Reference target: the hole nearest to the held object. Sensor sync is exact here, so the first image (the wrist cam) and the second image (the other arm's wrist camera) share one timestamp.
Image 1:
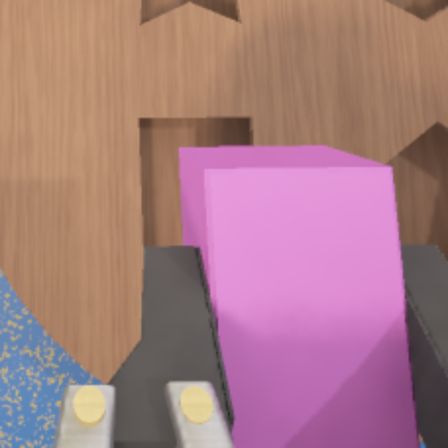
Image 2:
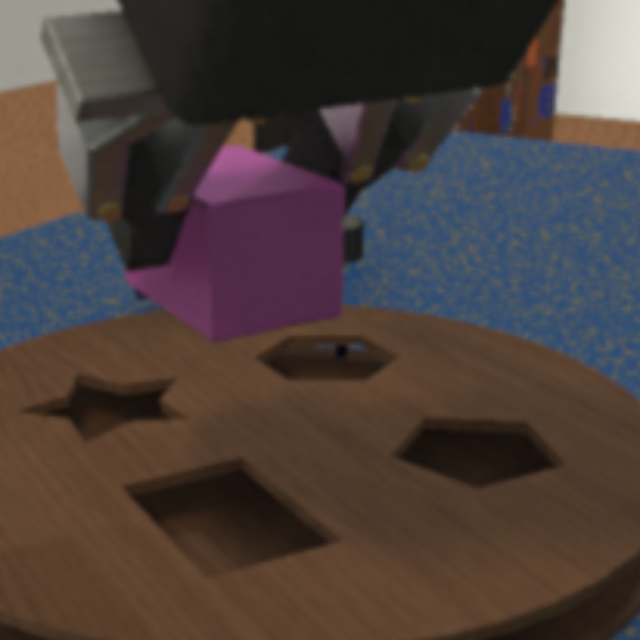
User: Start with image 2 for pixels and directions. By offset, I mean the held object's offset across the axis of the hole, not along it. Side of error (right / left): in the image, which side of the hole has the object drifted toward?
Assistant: Right
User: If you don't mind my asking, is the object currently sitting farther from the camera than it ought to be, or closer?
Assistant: farther
